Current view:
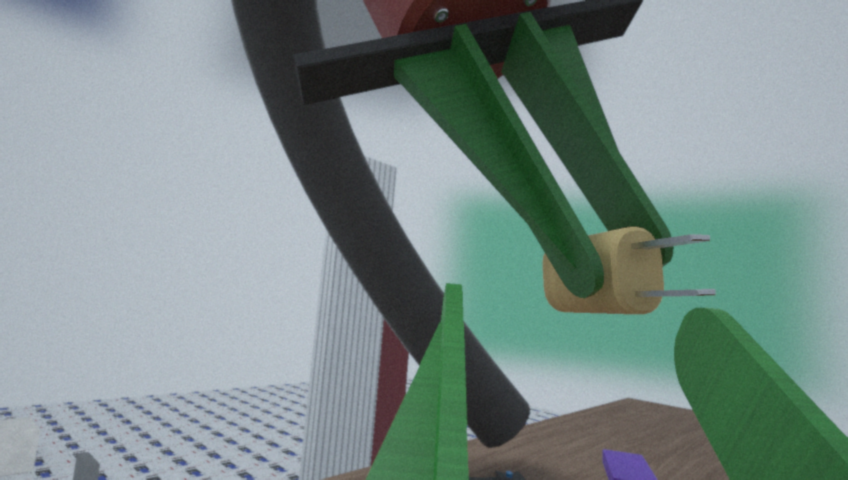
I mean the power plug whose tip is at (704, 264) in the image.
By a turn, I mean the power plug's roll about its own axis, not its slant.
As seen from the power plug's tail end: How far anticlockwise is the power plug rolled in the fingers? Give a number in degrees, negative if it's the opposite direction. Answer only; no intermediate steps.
17
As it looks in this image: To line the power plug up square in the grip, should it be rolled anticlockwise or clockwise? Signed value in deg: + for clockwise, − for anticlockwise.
-17
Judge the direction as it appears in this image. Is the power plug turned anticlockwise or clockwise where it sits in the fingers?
clockwise
